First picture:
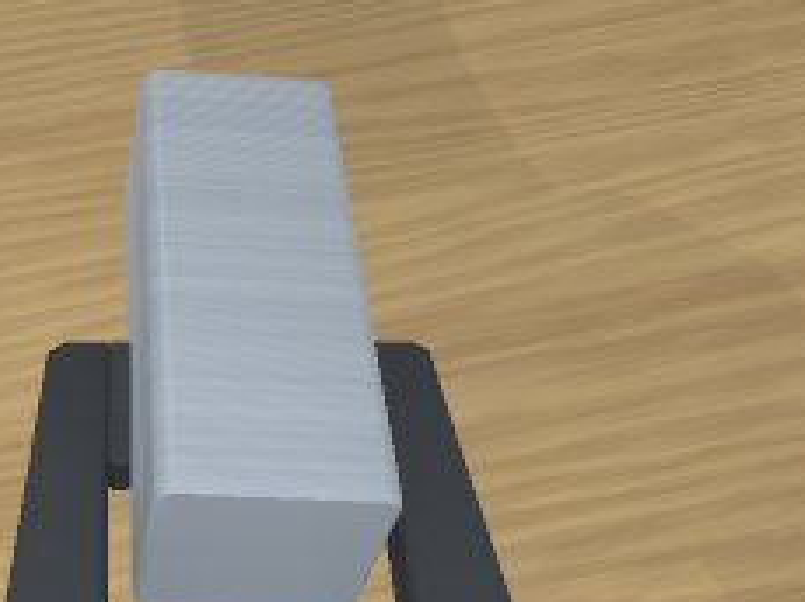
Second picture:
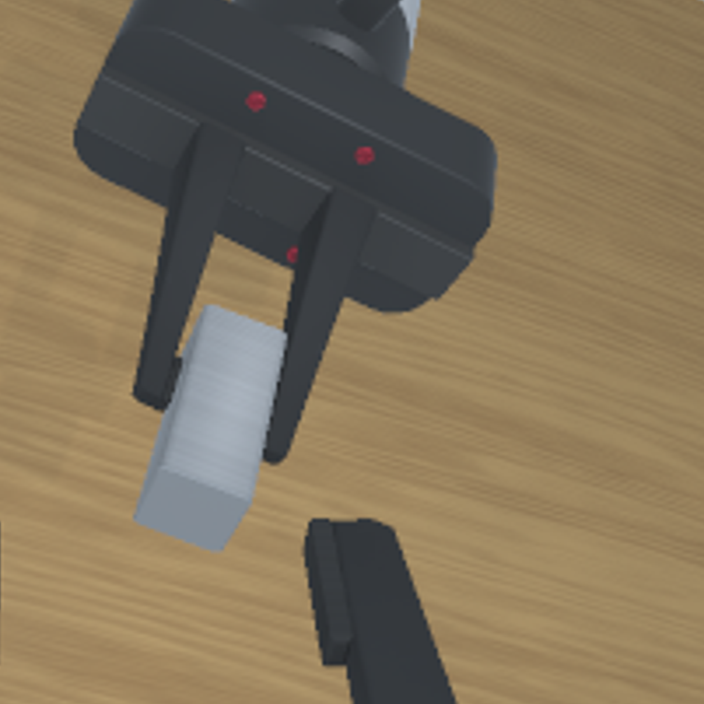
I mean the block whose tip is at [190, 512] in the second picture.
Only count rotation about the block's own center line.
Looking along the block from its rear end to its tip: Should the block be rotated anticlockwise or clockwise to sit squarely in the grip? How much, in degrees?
Anticlockwise, 6.0°
